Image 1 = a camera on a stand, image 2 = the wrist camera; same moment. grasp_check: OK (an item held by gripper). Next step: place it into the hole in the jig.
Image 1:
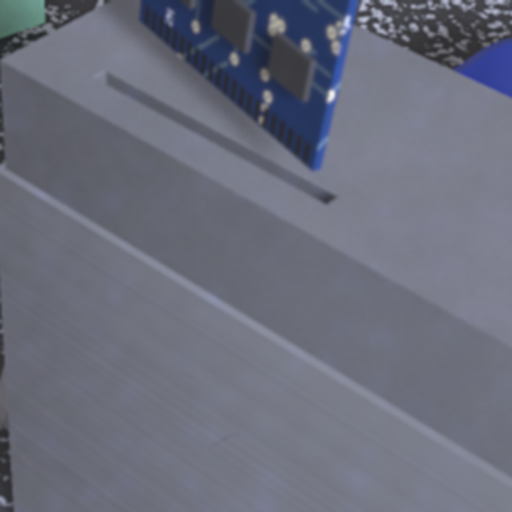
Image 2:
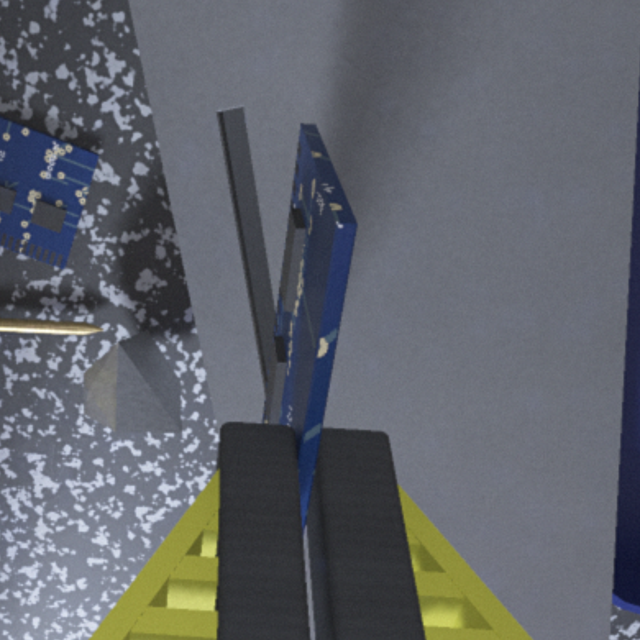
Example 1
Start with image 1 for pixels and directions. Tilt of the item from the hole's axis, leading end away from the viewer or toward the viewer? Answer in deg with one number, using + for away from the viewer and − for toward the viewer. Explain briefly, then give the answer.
Leading end at [224, 91]
10 mm back along its center line: [232, 33]
If it were straight, that would be at [229, 34]
The difference has a component of 0.9 px away from the viewer
At about 3.57 px/mm, that's 0.9 / 3.57 = 0.3 mm
Its tail end leans asin(0.3 / 10) = 2° that way, so its leading end points toward the viewer
Answer: -2

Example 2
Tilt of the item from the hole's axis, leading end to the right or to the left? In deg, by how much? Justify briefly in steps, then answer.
Leading end at [224, 91]
10 mm back along its center line: [232, 33]
If it were straight, that would be at [229, 34]
The difference has a component of 3.5 px to the right
At about 6.71 px/mm, that's 3.5 / 6.71 = 0.5 mm
Its tail end leans asin(0.5 / 10) = 3° that way, so its leading end points to the left
Answer: left, 3 degrees

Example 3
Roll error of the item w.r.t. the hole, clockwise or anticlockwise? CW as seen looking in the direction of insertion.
clockwise

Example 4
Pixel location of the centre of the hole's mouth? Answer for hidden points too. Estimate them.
[210, 133]

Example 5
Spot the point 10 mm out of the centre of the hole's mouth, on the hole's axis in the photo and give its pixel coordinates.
[215, 78]

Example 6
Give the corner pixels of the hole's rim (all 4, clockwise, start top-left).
[94, 76], [106, 70], [337, 195], [326, 203]

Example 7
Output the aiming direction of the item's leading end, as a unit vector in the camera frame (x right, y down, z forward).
[-0.10, 0.71, 0.70]

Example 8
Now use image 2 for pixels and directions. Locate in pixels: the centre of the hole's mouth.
[262, 303]

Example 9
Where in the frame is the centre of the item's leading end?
[281, 324]

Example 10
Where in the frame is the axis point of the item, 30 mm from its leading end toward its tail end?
[301, 461]

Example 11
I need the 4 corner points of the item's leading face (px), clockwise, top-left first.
[300, 126], [315, 127], [266, 481], [254, 480]

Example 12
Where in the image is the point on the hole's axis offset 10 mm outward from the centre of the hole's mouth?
[261, 336]

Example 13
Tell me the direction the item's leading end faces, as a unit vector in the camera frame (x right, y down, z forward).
[0.05, -0.54, 0.84]

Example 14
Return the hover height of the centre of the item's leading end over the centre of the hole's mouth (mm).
6.8 mm

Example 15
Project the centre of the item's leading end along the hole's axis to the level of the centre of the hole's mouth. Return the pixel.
[280, 302]

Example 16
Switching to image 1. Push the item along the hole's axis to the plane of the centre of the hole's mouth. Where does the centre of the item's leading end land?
[220, 128]
